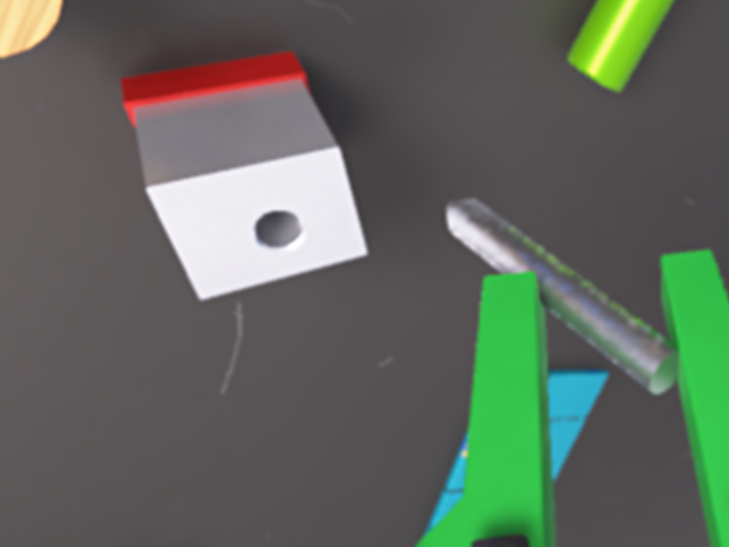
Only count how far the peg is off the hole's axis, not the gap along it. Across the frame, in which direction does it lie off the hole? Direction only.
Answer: right
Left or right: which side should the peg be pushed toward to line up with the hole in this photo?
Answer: left
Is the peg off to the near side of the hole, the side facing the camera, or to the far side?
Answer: near
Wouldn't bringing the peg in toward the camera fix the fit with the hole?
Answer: No
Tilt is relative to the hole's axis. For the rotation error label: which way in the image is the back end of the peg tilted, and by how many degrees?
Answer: Right, 13.4°
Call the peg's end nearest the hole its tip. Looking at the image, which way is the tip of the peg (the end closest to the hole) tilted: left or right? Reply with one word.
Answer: left
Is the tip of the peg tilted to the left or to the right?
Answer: The tip is tilted to the left.
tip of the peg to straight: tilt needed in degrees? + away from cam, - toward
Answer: +3.1°
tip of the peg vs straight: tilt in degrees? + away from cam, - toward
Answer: -3.1°
